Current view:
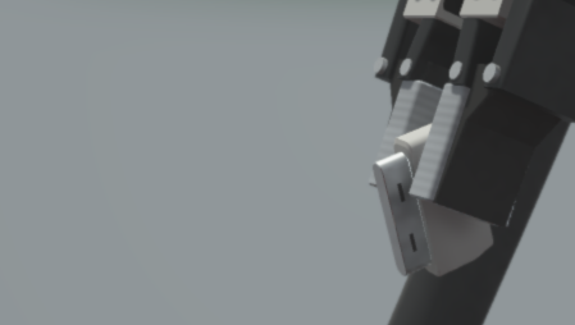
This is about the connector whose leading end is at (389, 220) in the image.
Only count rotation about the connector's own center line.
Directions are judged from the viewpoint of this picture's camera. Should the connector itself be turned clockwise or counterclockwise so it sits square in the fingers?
counterclockwise
